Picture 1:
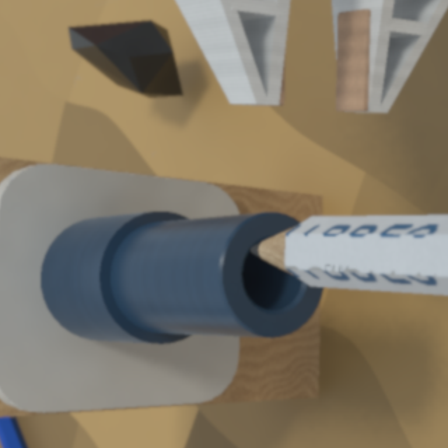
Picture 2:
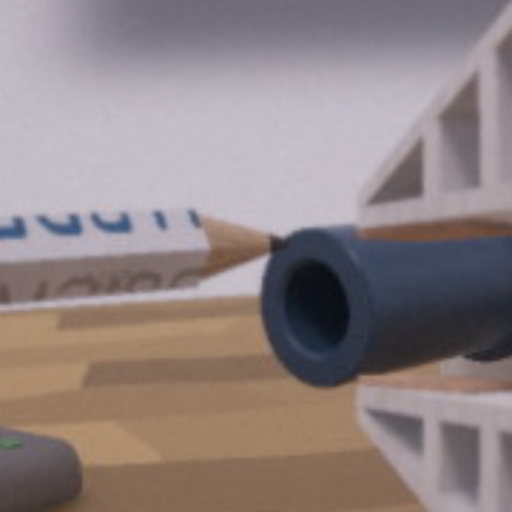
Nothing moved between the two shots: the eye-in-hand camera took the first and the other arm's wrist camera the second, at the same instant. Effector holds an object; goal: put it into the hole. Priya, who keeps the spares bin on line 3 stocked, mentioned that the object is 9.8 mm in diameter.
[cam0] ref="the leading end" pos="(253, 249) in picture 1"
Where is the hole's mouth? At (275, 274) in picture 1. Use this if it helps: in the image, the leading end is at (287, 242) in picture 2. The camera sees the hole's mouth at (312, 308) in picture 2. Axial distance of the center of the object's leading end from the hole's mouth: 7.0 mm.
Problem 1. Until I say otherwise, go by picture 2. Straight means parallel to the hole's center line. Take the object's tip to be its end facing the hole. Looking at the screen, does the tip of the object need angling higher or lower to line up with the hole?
Higher
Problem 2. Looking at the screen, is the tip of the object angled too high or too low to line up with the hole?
Too low
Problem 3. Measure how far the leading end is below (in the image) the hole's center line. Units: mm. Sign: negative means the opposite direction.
-8
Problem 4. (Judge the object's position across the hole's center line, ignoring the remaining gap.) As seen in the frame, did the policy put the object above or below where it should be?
Above
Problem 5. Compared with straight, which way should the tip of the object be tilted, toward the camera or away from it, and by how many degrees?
Away from the camera, 2°
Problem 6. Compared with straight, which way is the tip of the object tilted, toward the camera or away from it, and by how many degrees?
Toward the camera, 2°
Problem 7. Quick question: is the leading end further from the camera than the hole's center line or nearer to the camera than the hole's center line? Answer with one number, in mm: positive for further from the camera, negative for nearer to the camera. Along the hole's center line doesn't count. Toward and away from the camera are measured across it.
-5
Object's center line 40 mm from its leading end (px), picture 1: (429, 254)
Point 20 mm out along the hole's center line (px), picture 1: (355, 272)
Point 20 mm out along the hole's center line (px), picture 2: (185, 330)
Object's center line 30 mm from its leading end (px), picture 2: (60, 256)
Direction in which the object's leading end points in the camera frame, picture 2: [0.78, -0.09, 0.62]
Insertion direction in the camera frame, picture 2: [0.75, -0.12, 0.65]
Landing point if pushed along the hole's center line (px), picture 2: (329, 237)
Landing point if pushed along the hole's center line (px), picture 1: (227, 251)
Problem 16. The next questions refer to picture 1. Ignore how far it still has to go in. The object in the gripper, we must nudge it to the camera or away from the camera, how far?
Away from the camera, 9 mm.
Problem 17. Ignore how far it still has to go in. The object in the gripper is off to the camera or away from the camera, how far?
To the camera, 9 mm.
